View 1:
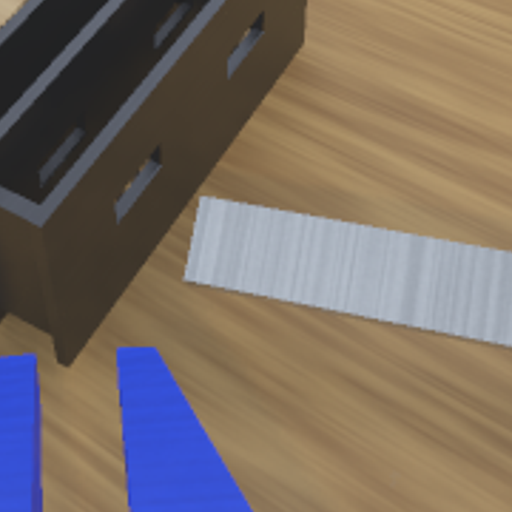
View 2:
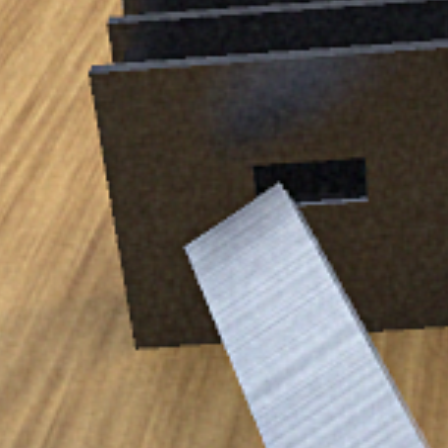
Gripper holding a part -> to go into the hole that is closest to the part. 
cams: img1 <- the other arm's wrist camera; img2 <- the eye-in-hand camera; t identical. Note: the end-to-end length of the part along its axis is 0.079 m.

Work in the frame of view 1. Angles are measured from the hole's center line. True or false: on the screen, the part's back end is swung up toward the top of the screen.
True
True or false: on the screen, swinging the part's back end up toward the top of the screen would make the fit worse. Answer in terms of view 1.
True
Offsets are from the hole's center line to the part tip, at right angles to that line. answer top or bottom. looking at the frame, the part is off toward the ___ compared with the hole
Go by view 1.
bottom
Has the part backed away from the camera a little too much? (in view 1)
No
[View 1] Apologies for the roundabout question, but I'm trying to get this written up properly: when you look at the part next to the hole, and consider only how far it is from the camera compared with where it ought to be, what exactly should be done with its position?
Move it farther from the camera
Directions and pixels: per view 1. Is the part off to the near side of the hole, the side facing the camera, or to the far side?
near
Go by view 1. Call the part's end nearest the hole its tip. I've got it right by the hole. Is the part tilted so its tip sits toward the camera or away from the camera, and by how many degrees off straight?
Tip toward the camera, 9°
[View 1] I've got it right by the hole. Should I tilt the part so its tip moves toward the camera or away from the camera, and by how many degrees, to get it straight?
Tip away from the camera, 9°
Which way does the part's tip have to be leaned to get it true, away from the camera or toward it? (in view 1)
Away
